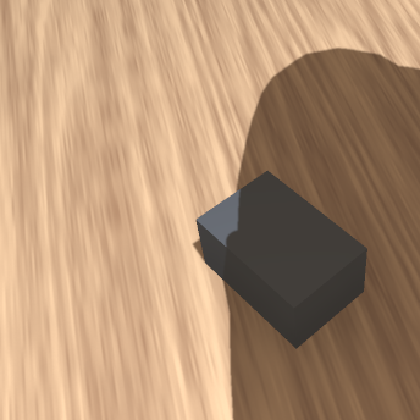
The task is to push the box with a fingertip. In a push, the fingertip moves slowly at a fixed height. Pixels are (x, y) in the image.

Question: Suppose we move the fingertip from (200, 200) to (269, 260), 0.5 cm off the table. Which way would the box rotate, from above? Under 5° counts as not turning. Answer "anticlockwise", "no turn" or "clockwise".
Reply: no turn
